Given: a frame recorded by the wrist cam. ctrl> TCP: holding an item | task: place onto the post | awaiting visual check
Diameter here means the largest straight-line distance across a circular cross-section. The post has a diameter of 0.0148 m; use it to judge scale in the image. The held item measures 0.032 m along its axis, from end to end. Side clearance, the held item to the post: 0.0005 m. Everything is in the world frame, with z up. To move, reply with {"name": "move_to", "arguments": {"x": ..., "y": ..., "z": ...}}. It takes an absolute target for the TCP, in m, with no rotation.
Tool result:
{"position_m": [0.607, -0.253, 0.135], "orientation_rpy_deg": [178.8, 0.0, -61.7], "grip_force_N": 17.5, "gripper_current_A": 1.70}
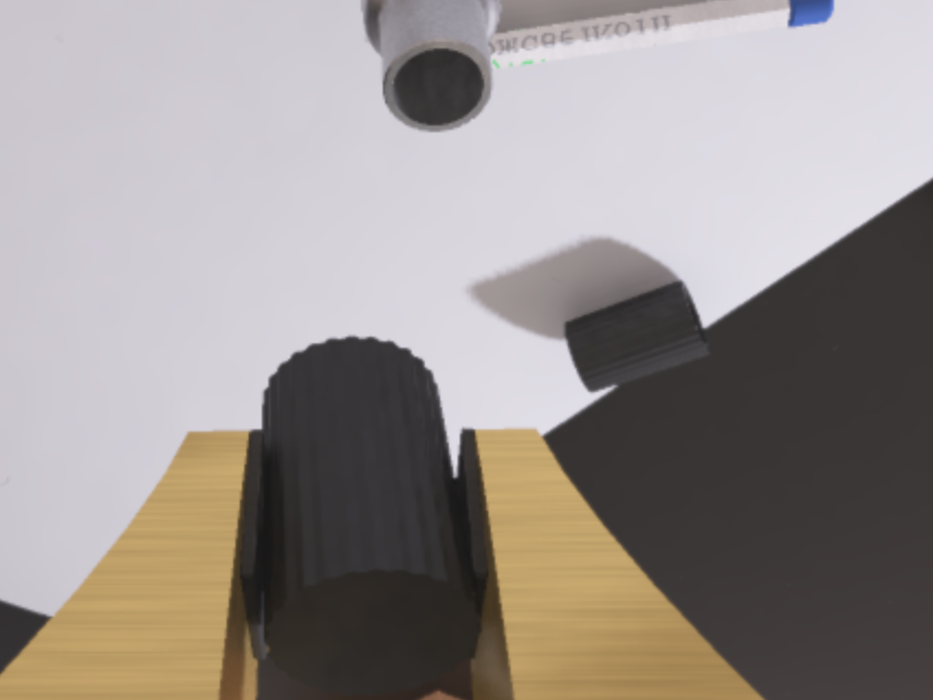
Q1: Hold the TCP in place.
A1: {"name": "move_to", "arguments": {"x": 0.607, "y": -0.253, "z": 0.135}}
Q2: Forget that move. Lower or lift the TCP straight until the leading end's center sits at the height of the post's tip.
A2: {"name": "move_to", "arguments": {"x": 0.607, "y": -0.253, "z": 0.090}}
